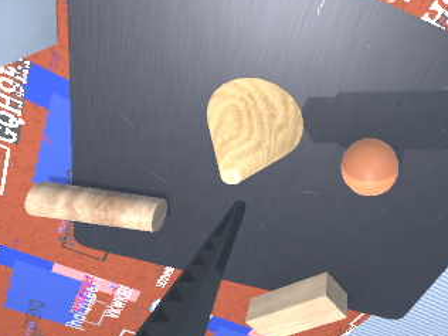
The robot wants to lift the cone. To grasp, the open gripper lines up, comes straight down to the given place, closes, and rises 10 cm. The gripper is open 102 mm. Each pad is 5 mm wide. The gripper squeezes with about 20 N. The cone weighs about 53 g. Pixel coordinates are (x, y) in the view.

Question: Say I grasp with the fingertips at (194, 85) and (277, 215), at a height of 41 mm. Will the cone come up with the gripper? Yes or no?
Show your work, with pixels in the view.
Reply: Way in: clear.
The fingers overlap it by 21 mm from their tips.
Width at the pads: 28 mm
Once gripped, the pads press on it about 25° from head-on.
Weight: about 53 g
Center of mass: (249, 136), 1 mm horizontally from the middle of where it's gripped
The pads can hold that.
Answer: Yes
